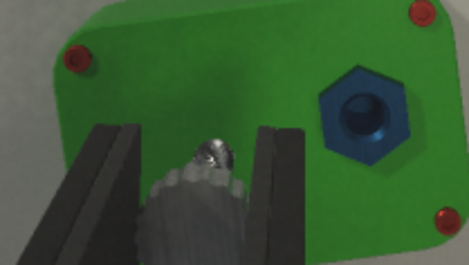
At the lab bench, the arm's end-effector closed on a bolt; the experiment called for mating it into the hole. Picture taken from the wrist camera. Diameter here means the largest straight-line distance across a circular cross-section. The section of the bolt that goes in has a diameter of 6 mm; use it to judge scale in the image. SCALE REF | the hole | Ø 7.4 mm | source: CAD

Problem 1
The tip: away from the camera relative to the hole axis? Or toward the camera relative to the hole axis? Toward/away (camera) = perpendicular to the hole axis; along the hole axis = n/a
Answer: toward

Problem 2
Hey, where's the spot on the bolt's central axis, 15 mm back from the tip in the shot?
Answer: [202, 206]

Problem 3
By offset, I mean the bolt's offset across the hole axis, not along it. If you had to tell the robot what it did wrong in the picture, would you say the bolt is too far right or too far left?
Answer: I'd say it's too far left.

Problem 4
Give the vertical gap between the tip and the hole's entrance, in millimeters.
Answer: 32.0 mm

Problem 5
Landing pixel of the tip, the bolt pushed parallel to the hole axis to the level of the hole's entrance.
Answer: [231, 85]

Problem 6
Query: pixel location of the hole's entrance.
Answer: [364, 118]

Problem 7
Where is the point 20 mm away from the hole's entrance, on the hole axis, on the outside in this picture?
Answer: [373, 164]

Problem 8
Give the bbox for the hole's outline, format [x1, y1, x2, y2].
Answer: [344, 98, 385, 138]

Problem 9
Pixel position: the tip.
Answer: [214, 158]
